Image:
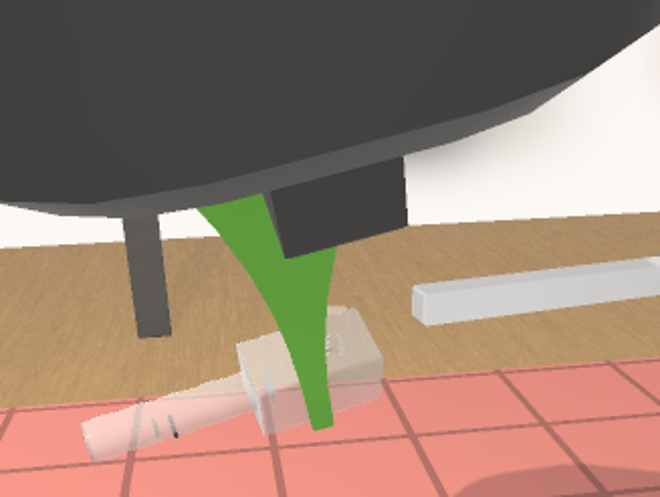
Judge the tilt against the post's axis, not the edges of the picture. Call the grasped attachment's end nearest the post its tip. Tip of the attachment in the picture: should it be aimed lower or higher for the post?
lower

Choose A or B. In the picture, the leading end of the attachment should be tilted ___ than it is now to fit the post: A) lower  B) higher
A

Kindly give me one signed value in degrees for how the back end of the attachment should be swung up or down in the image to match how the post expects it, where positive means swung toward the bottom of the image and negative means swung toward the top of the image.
-9.5°

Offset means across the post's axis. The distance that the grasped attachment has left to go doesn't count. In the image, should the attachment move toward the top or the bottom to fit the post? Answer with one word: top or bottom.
top

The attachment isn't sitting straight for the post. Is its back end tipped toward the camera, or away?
Away

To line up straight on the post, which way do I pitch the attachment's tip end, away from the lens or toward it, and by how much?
Away from the lens, 3.3°
